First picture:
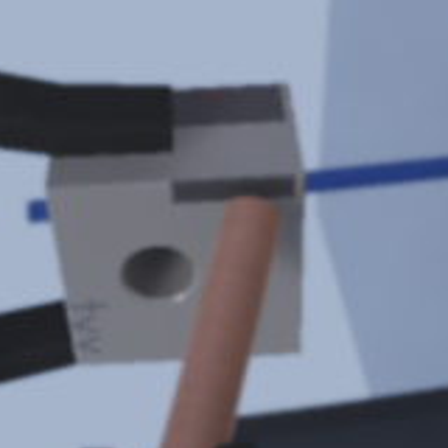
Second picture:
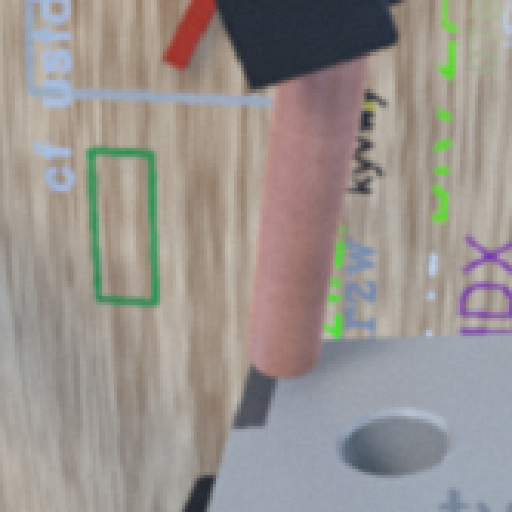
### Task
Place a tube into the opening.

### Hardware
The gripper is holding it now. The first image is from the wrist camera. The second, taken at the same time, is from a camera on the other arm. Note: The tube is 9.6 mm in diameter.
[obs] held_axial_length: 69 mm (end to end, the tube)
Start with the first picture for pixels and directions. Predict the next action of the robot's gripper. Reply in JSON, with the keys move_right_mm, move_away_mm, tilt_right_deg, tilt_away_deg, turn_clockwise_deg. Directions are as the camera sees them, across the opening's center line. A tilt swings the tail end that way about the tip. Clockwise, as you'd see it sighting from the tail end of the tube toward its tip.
{"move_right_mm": -16.5, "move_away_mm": 15.2, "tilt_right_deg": 15, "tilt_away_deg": -14, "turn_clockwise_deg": 0}
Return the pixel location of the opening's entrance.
(159, 275)
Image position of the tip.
(253, 215)
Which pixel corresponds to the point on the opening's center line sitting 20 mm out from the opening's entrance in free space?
(159, 359)
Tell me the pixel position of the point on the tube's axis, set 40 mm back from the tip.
(197, 435)
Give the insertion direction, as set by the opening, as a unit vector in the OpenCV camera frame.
[-0.05, -0.62, 0.79]
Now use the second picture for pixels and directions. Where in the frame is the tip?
(283, 351)
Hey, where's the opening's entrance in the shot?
(395, 440)
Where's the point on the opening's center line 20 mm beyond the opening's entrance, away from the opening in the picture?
(383, 288)
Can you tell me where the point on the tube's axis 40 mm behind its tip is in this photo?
(319, 93)
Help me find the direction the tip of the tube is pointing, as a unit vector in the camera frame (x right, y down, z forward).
[-0.21, 0.78, 0.59]
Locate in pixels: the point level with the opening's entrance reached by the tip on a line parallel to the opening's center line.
(285, 371)
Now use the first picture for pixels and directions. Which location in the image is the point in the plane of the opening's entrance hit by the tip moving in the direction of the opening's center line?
(252, 203)
